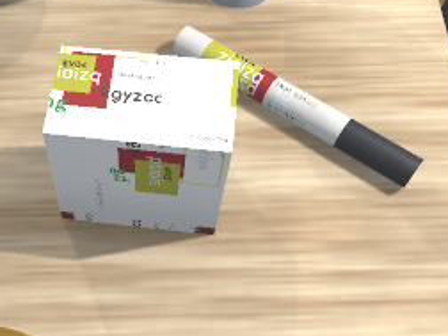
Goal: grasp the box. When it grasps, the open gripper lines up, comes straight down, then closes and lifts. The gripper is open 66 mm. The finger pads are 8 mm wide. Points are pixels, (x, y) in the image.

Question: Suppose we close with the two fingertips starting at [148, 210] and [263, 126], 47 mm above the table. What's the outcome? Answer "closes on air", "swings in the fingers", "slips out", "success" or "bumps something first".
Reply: slips out
